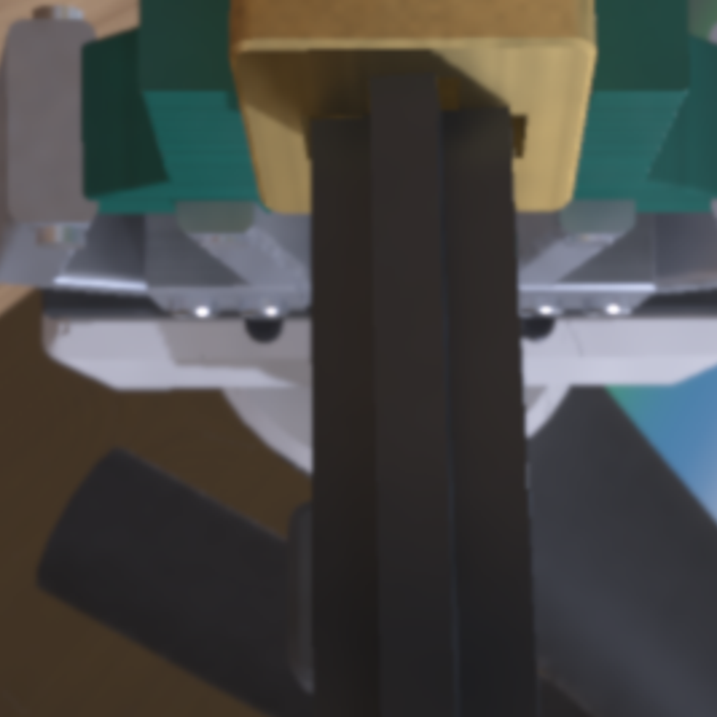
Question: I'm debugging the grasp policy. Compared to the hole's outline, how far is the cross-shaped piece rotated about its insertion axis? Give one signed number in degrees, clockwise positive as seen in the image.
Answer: -5°
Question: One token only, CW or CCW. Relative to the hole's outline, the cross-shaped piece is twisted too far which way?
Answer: CCW
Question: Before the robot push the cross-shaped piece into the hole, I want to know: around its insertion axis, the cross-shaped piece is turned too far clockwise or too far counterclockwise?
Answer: Too far counterclockwise
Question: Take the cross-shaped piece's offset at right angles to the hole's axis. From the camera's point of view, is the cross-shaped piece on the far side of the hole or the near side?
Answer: The near side
